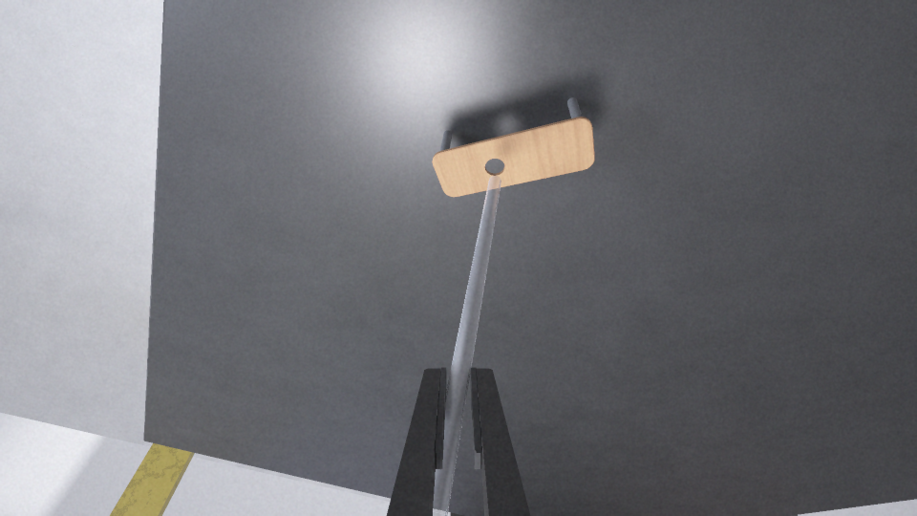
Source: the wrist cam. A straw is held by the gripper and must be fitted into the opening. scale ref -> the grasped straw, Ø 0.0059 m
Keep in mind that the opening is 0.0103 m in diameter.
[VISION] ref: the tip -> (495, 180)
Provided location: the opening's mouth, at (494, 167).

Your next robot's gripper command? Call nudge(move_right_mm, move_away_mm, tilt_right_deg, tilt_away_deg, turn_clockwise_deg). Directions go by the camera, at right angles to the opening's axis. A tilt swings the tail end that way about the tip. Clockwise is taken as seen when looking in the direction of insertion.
nudge(-0.3, 4.6, 5, 1, 0)
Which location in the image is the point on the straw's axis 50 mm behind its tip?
(481, 253)
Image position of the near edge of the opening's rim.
(495, 158)
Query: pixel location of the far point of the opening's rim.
(494, 175)
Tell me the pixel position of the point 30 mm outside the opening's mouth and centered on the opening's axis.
(494, 202)
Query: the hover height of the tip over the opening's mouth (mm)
19.1 mm
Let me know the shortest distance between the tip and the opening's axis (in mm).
4.6 mm
